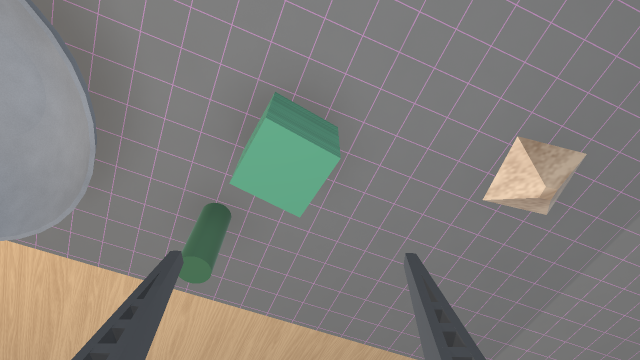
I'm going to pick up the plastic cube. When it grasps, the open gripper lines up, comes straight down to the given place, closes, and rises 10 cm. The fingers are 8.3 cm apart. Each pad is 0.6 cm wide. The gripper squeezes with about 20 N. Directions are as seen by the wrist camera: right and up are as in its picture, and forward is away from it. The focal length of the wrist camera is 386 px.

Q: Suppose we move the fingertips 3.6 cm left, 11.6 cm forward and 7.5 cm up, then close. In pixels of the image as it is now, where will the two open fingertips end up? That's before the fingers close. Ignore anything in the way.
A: [190, 111] and [313, 112]

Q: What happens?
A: A finger hits the plastic cube on the way in.

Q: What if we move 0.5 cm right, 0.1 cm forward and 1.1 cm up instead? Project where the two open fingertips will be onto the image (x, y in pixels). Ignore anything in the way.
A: [196, 225] and [417, 228]

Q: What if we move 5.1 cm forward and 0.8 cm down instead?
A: [218, 253] and [382, 254]

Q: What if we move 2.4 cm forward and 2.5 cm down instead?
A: [201, 303] and [392, 305]

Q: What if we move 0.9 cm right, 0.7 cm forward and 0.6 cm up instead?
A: [211, 238] and [423, 240]

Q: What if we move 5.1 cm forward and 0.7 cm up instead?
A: [218, 222] and [382, 224]

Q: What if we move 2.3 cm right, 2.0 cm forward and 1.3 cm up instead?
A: [253, 216] and [448, 218]

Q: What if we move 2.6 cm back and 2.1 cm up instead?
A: [152, 205] and [422, 207]
